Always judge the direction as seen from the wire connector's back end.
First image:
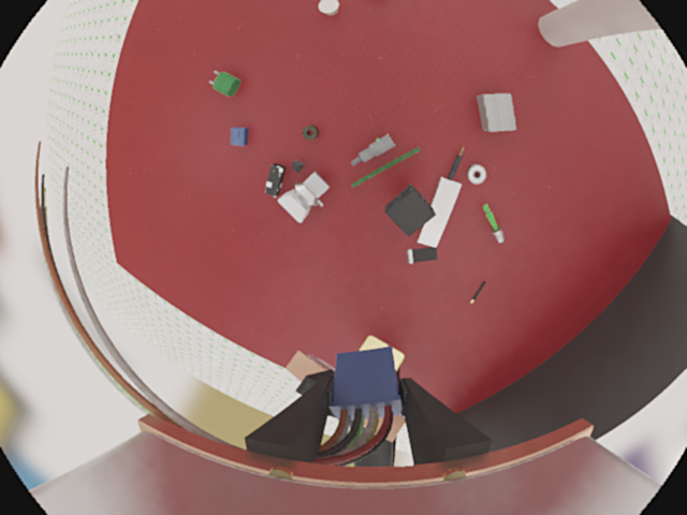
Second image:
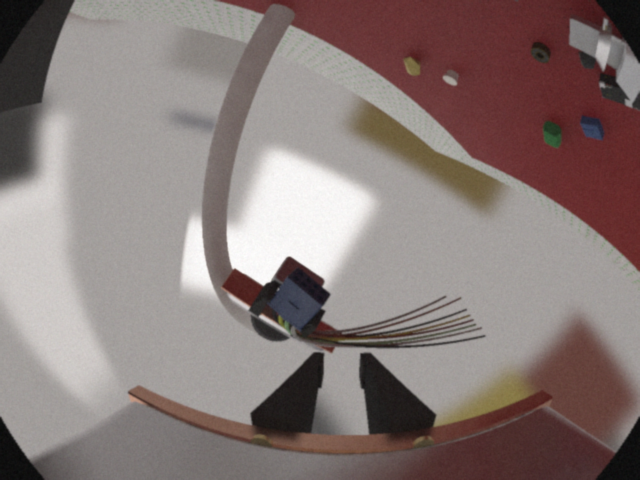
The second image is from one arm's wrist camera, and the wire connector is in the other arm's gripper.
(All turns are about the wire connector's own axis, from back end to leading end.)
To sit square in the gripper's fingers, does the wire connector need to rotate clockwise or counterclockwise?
clockwise
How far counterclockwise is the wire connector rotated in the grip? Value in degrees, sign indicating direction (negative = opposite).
+12
